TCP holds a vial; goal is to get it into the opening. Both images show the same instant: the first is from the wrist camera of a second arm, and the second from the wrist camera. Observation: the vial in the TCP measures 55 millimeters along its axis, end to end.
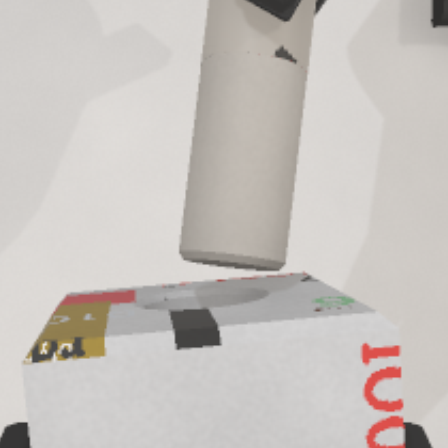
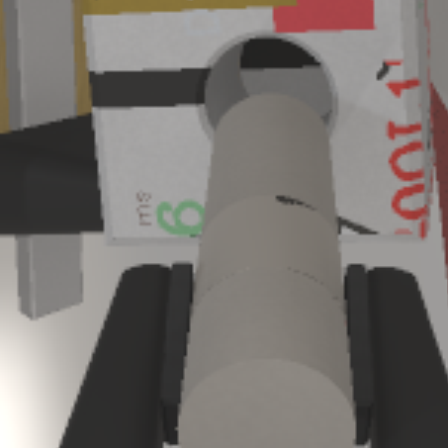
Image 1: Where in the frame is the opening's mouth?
(201,297)

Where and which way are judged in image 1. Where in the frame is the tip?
(231,265)

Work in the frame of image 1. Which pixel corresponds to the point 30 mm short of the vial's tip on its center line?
(256,51)

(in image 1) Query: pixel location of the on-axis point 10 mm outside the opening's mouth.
(195,225)

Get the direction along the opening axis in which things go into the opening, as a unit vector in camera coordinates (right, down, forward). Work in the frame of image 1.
[0.08, 0.99, 0.13]

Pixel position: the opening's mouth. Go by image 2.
(266,102)

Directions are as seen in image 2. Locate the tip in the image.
(271,143)

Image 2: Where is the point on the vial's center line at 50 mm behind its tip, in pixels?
(267,396)

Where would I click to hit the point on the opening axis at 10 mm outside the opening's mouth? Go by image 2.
(252,120)

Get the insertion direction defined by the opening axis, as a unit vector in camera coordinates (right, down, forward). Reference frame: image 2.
[0.15, -0.19, 0.97]

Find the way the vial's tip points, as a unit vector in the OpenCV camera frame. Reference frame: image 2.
[-0.01, -0.38, 0.93]

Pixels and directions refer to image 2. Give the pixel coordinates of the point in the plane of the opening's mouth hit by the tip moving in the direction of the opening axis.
(276,136)

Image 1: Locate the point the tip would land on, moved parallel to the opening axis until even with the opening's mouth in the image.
(233,294)

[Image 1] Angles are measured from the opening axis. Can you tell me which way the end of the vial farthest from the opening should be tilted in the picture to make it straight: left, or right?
Left

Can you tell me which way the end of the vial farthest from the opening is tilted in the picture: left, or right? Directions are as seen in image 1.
Right

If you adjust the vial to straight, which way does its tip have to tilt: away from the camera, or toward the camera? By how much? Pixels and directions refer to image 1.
Away from the camera, 10 degrees

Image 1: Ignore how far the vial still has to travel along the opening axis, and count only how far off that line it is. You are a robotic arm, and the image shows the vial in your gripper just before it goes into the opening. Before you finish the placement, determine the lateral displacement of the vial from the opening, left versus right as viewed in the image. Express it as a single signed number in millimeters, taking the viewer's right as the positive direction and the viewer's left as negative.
+4.4 mm
